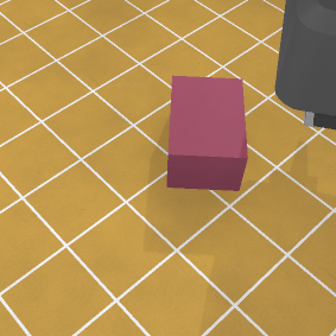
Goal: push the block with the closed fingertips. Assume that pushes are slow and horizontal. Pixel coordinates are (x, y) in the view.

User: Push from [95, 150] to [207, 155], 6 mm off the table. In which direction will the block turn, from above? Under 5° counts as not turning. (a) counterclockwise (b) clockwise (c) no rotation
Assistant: a
